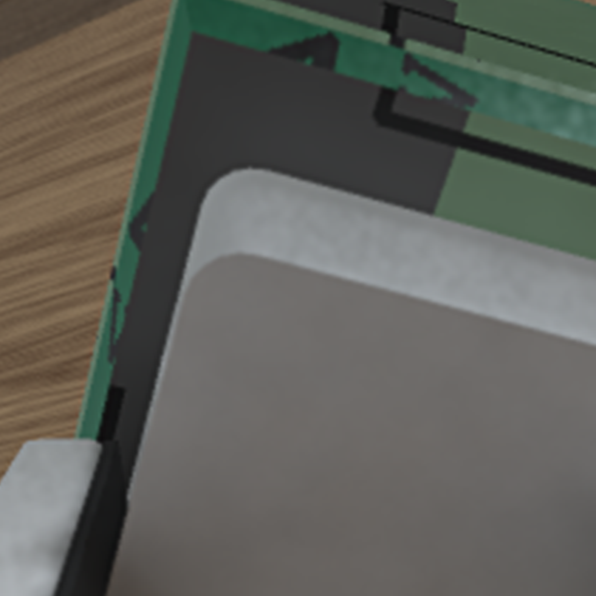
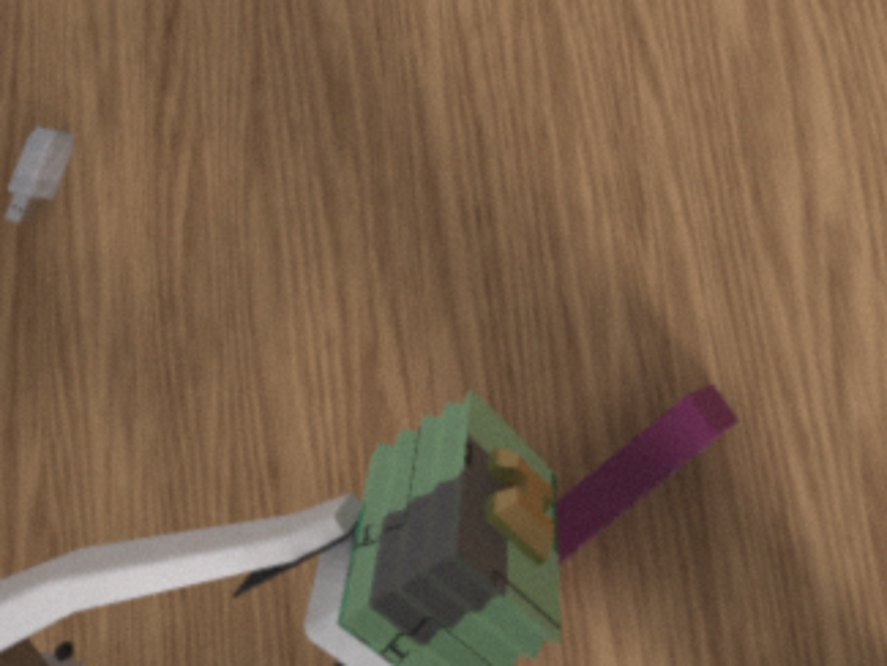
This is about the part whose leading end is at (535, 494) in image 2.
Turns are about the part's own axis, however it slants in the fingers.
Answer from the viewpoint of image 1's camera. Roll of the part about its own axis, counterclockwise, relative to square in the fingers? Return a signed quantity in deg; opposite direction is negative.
-18.9
